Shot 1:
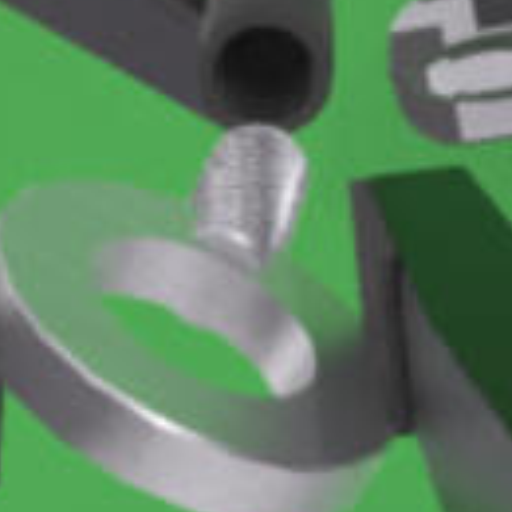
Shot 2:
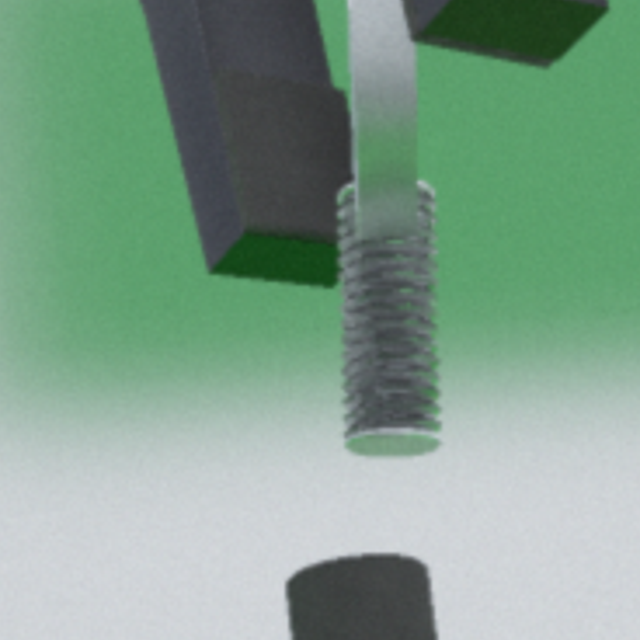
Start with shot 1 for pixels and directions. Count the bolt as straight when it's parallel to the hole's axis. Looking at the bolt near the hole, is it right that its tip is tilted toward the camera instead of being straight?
Yes
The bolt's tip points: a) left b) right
b
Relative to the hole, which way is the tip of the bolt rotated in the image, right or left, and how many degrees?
Right, 7.0 degrees
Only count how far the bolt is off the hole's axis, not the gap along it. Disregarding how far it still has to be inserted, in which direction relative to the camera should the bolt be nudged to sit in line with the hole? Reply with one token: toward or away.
toward
